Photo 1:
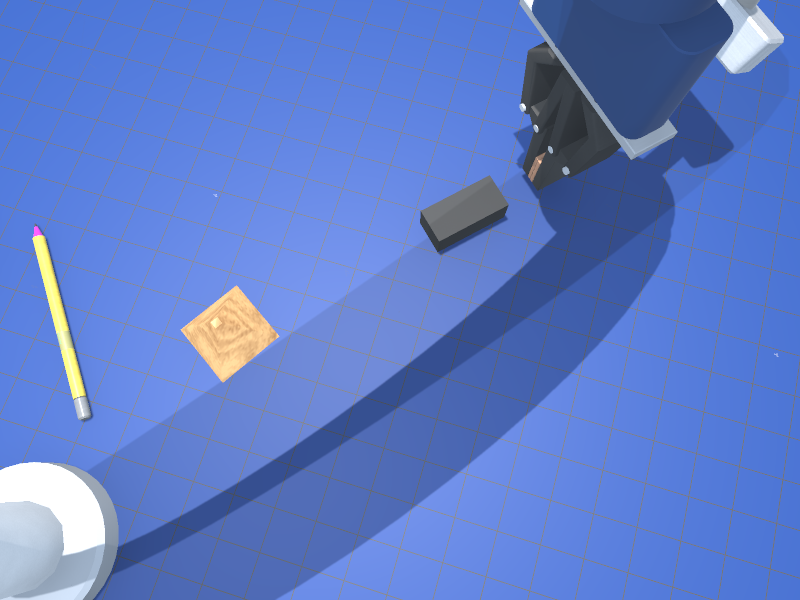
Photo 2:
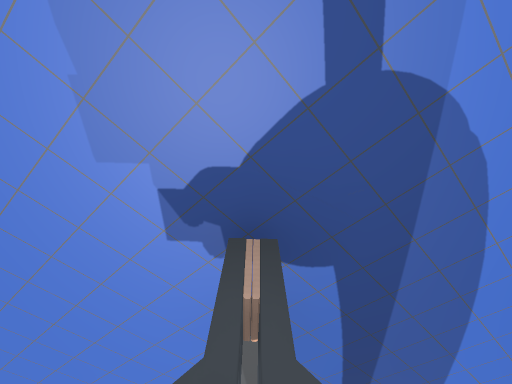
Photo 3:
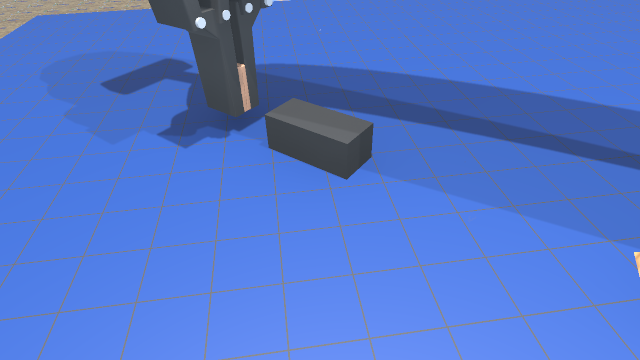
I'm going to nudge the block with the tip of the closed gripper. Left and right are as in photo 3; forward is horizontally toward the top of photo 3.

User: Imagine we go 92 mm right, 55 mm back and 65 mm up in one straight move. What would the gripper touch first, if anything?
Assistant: Nothing
